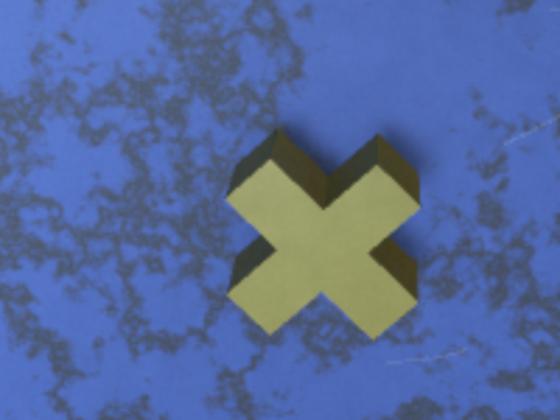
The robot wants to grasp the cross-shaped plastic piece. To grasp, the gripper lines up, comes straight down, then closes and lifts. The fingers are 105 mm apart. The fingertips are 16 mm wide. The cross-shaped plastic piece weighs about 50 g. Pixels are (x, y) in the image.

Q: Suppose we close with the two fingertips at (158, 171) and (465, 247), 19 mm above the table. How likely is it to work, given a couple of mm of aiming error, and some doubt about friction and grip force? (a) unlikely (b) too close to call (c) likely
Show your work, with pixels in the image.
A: Way in: clear.
The fingers overlap it by 4 mm from their tips.
Width at the pads: 59 mm
Once gripped, the pads press on it about 15° from head-on.
Weight: about 50 g
Center of mass: (324, 232), 13 mm horizontally from the middle of where it's gripped
The pads can hold that.
Answer: c
